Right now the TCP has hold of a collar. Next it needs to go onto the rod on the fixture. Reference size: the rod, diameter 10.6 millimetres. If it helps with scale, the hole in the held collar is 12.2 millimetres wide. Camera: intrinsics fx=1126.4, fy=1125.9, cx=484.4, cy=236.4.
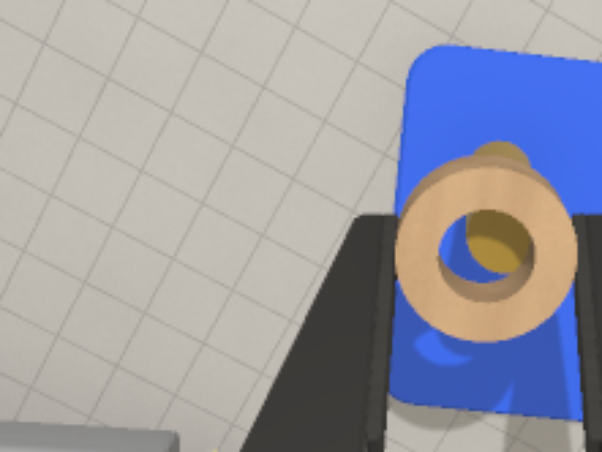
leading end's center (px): (483, 238)
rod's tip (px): (506, 235)
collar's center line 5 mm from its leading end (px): (485, 250)
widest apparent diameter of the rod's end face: 80 px
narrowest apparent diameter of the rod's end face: 77 px
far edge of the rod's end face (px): (509, 273)
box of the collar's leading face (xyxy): [396, 154, 569, 320]
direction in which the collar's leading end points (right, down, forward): [-0.05, -0.28, 0.96]
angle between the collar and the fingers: 30 degrees
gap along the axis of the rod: 0.6 mm
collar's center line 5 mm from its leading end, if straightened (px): (484, 249)
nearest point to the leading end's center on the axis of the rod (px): (506, 236)
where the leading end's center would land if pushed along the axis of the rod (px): (483, 237)
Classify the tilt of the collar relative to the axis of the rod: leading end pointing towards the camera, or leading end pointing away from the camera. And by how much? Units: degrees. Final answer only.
towards, 1 degree
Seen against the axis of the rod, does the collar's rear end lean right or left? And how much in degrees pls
right, 2 degrees
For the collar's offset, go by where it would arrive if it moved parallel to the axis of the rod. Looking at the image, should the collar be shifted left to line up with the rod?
No
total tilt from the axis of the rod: 2 degrees
